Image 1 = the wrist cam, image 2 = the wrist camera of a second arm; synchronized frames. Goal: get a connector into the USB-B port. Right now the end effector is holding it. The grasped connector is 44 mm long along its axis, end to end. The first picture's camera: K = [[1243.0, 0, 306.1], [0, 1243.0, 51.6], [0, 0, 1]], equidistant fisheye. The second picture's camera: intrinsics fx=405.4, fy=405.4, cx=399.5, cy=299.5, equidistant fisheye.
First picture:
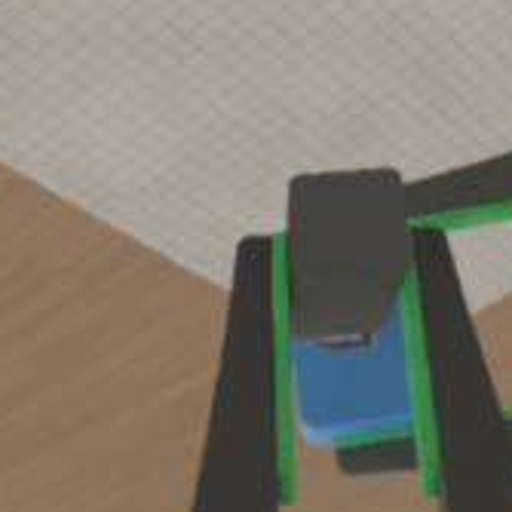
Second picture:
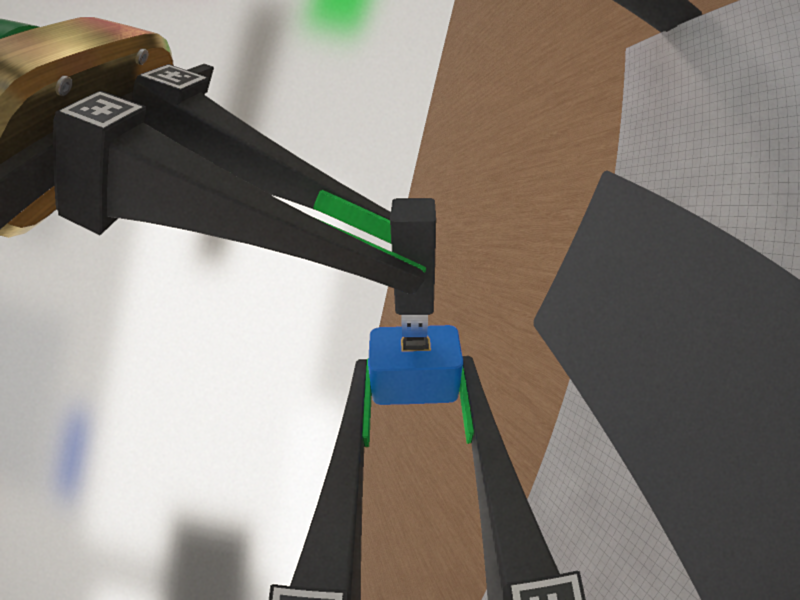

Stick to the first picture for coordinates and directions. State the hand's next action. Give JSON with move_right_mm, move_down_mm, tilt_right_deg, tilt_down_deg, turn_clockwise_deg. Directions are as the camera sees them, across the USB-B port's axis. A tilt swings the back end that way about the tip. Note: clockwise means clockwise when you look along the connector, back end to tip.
{"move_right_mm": 1.2, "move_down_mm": -0.3, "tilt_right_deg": -2, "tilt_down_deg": 0, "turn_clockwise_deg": -3}
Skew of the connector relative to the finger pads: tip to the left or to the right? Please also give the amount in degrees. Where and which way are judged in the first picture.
2° left
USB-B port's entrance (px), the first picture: (339, 318)
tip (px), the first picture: (331, 313)
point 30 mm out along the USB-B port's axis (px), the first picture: (342, 263)
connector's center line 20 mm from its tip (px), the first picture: (338, 278)
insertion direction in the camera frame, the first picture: [0.02, 0.42, 0.91]
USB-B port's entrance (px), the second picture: (415, 341)
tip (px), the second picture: (415, 329)
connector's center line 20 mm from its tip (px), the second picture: (414, 281)
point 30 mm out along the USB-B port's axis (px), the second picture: (415, 266)
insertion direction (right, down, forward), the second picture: [0.03, 0.76, 0.65]
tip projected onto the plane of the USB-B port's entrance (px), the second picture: (415, 338)
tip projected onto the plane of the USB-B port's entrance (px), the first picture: (331, 320)
